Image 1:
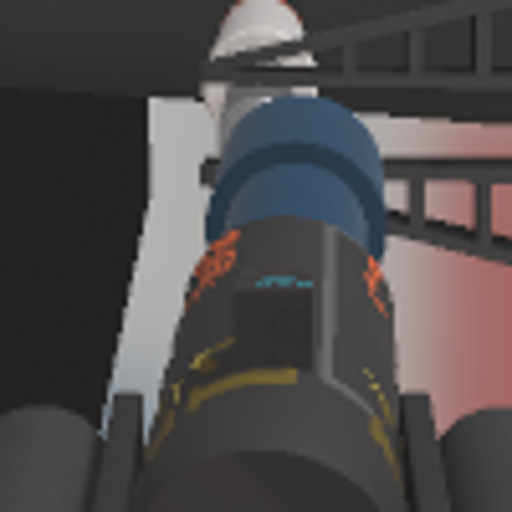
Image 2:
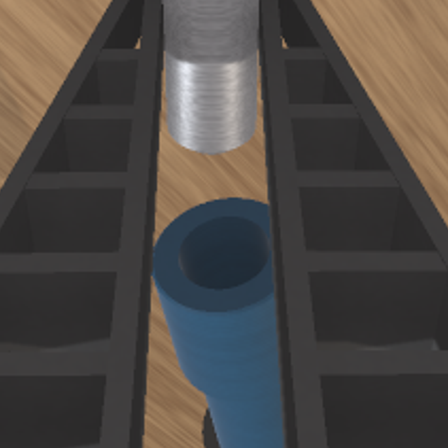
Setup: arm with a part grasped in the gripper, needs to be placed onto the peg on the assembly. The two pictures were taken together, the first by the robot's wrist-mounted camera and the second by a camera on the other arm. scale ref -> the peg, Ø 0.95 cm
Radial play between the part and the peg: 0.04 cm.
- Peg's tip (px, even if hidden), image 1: [258, 141]
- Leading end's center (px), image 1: [300, 173]
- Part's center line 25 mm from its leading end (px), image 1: [292, 272]
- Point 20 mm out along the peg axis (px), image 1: [257, 173]
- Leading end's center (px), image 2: [224, 251]
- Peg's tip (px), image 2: [211, 136]
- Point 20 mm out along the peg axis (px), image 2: [212, 269]
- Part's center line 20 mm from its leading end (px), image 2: [249, 361]
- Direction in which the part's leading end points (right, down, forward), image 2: [-0.17, -0.81, -0.56]
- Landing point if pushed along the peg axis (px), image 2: [224, 163]
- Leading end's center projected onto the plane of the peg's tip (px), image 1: [298, 153]

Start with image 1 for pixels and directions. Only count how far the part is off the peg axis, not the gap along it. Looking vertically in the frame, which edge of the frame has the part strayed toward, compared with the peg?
The bottom edge

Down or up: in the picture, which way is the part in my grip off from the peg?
down

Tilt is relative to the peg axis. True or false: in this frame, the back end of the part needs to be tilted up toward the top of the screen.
True

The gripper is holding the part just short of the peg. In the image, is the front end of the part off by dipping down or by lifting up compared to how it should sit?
up

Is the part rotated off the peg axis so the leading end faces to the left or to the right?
Right

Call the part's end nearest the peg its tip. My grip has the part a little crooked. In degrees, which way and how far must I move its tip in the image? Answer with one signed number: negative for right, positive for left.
3°

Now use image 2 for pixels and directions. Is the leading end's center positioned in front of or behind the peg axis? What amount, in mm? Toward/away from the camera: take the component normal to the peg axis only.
4.3 mm in front

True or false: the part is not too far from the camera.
True
